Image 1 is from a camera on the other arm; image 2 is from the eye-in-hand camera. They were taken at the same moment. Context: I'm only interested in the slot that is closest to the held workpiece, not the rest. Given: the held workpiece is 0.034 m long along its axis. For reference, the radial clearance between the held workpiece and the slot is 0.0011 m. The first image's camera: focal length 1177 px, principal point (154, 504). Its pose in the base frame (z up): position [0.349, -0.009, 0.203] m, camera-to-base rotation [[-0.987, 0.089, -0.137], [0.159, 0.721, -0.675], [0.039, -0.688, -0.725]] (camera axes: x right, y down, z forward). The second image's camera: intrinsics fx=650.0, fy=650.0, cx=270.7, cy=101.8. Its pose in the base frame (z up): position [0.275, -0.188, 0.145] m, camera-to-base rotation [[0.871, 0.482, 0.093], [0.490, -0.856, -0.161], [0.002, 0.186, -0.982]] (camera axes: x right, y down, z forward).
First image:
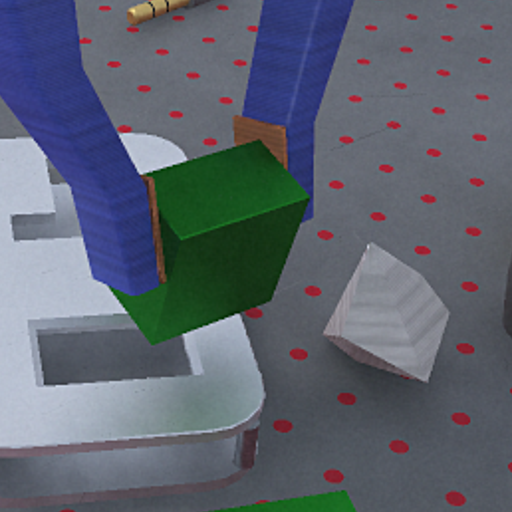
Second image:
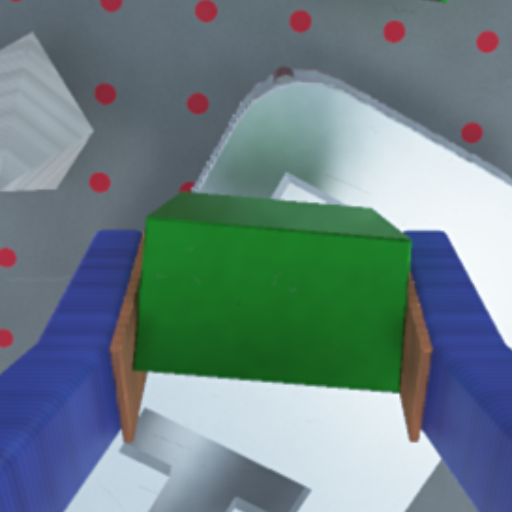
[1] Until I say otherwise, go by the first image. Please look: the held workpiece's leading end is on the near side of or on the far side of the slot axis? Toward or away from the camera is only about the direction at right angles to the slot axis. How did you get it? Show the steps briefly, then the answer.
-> The first image: leading end at (189, 295), slot at (113, 346)
The second image: leading end at (272, 253), slot at (340, 270)
Let g be the gap along the axis, d the offset away from the first image's camera, and s the offset to the right in the first image
s ≈ 17.7 mm
In the first image it looks 12.4 mm out along the axis: 0.78 g + 0.63 d - 0.02 s = 12.4
In the second image it looks -11.2 mm across the axis (right is positive): -0.81 d - 0.59 s = -11.2
Solving: g = 15.6 mm, d = 0.9 mm
So: Far side

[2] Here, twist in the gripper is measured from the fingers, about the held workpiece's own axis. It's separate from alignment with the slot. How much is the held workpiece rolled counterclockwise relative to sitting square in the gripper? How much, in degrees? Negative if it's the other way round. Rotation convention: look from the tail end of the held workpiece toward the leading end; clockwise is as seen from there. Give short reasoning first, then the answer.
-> Across its leading end, its midline runs from (167, 266) to (212, 324)
Square in the fingers, that would run from (165, 268) to (215, 322)
So it's rolled about 5° clockwise
So: -5

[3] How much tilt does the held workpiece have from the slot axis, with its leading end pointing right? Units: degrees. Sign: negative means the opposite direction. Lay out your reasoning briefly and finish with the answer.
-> Leading end at (189, 295)
30 mm back along its center line: (218, 199)
If it were straight, that would be at (198, 182)
The difference has a component of 20.3 px right
At about 4.62 px/mm, that's 20.3 / 4.62 = 4.4 mm
Its tail end leans asin(4.4 / 30) = 8° that way, so its leading end points left
So: -8

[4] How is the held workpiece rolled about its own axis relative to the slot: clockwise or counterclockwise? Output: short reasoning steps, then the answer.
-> Across its leading end, its midline runs from (167, 266) to (212, 324)
Matched to the slot, that would run from (183, 264) to (196, 326)
So it's rolled about 25° counterclockwise
So: Counterclockwise

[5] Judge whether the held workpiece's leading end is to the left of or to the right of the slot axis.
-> Right

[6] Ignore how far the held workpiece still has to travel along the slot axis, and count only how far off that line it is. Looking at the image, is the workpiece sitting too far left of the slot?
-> No

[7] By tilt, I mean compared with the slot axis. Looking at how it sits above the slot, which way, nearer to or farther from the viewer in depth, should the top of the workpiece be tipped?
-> Away from the viewer

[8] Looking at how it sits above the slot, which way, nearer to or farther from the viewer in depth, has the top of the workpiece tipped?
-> Toward the viewer
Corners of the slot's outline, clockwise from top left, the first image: (35, 324), (179, 314), (194, 369), (44, 380)
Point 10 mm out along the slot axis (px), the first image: (114, 313)
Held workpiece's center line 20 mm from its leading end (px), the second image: (272, 280)
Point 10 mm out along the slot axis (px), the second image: (346, 293)
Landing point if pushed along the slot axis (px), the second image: (271, 221)
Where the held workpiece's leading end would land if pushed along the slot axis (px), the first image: (186, 347)

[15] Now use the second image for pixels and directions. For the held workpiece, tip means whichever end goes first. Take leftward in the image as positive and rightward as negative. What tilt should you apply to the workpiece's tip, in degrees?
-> -2°

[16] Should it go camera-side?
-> No.

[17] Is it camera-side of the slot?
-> Yes.
